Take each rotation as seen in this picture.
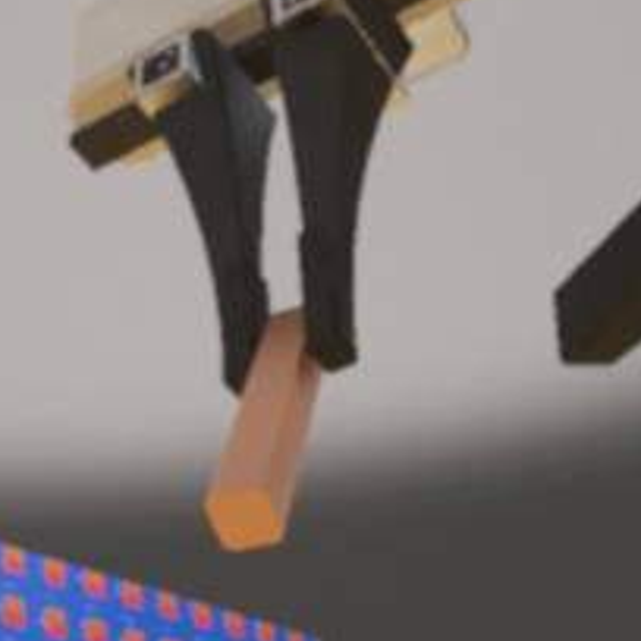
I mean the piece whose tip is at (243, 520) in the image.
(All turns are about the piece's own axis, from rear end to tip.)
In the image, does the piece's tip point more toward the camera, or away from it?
toward
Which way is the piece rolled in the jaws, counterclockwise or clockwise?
clockwise
